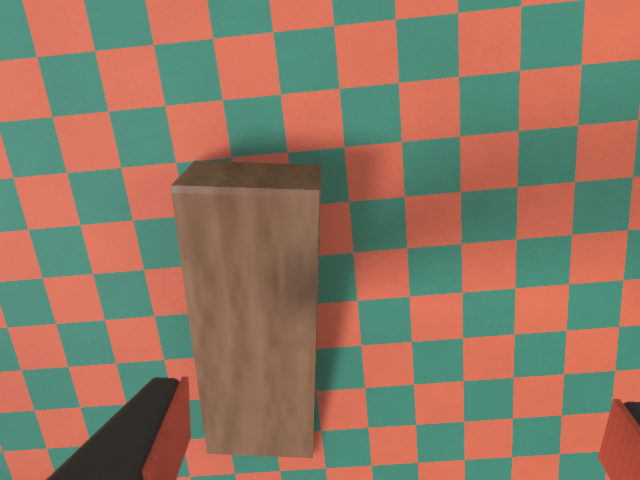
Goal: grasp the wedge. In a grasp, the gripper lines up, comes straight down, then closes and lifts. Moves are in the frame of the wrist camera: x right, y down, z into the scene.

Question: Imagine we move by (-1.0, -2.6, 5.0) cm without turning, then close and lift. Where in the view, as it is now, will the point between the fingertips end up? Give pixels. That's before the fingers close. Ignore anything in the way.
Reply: (345, 286)

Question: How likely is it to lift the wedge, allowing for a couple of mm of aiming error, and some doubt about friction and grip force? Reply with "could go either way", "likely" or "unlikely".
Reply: could go either way

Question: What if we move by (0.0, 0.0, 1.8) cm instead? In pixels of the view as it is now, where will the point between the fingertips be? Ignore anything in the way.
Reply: (387, 396)

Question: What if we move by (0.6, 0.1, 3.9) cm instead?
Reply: (401, 382)

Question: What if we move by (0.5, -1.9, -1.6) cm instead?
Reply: (430, 348)

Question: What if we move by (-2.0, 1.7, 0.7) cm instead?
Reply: (310, 479)
